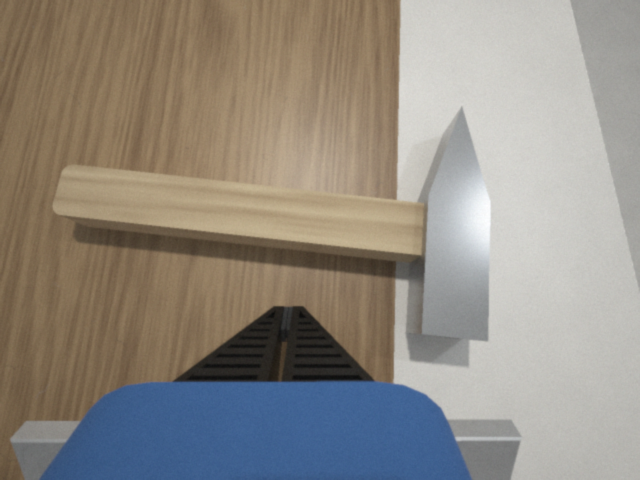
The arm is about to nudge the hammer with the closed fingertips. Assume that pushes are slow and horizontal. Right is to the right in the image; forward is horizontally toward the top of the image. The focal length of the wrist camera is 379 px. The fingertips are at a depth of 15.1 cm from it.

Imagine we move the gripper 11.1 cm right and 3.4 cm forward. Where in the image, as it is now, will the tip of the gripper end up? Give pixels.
[552, 230]

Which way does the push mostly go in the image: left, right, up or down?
right

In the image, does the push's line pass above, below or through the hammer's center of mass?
Below it

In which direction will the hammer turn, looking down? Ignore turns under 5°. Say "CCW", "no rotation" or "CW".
CCW

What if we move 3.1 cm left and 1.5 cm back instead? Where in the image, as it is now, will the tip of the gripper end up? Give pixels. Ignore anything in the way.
[207, 350]

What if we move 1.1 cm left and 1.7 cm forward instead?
[261, 270]
